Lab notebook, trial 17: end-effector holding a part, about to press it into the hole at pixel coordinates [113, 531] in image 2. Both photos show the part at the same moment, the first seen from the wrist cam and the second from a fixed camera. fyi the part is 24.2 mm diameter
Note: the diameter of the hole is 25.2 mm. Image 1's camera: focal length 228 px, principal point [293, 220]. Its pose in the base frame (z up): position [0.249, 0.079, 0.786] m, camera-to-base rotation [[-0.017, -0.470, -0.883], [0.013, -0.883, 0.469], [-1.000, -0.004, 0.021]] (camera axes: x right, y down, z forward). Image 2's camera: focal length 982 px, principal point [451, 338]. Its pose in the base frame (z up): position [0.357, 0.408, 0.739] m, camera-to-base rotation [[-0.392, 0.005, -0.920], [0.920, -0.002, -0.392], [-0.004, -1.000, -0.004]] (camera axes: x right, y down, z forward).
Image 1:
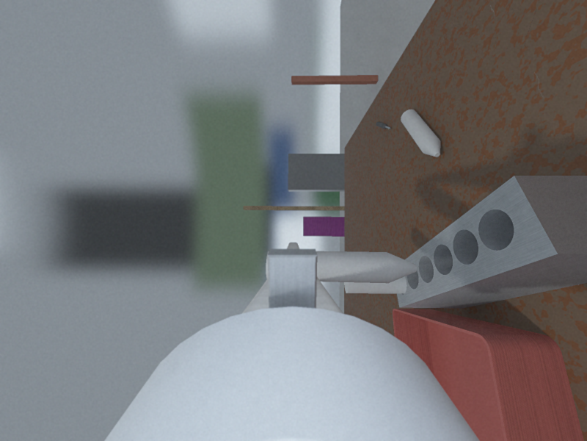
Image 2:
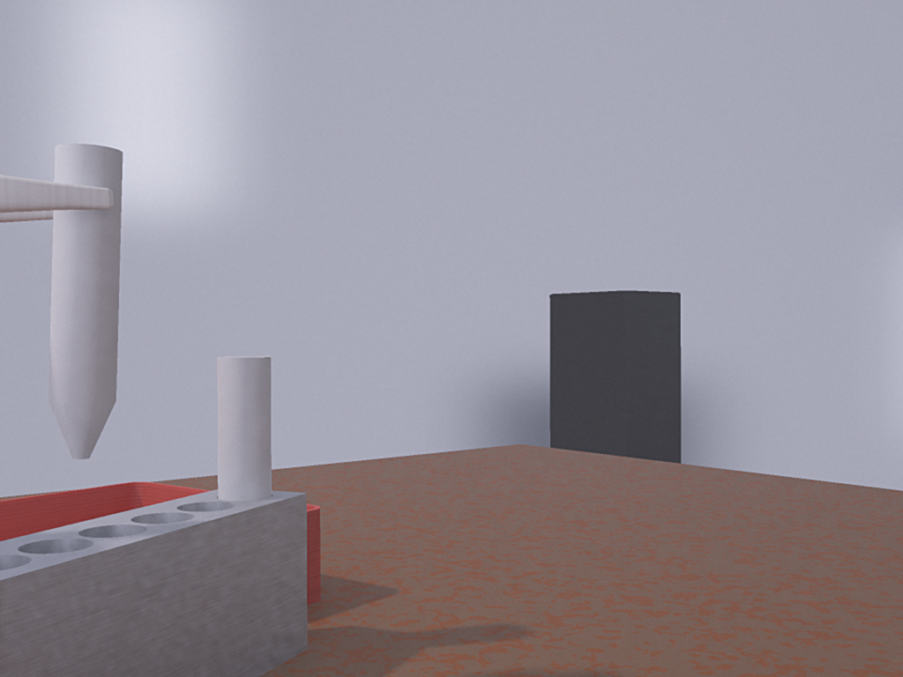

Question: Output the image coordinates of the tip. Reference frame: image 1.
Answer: [414, 268]

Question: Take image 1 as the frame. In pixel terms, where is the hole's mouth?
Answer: [442, 259]

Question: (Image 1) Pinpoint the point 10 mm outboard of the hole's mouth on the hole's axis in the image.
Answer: [430, 259]

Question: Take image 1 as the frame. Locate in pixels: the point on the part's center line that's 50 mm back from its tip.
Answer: [351, 266]

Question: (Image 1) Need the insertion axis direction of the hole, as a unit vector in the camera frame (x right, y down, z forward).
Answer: [1.00, 0.00, -0.02]

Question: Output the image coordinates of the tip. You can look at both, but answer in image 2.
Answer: [81, 458]

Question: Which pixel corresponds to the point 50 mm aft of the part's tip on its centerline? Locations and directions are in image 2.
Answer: [84, 326]

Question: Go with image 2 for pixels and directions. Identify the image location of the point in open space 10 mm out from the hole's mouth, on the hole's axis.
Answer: [113, 504]

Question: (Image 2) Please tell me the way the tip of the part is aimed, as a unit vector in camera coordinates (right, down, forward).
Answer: [-0.02, 1.00, -0.01]

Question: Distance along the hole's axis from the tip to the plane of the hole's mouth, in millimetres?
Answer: 28 mm

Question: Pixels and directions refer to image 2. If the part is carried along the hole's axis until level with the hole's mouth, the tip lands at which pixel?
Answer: [81, 532]

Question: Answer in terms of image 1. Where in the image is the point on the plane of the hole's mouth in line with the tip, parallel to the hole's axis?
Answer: [450, 268]

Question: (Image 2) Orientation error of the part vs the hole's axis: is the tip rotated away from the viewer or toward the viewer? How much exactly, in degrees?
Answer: 0°

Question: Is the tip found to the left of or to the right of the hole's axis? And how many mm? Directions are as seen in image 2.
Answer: left, 11 mm

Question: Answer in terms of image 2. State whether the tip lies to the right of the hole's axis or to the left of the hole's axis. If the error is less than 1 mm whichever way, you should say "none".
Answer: left

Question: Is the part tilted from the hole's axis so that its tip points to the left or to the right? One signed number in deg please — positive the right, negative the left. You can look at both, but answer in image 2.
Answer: -2

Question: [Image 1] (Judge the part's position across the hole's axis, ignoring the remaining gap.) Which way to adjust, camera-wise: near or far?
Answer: Far.
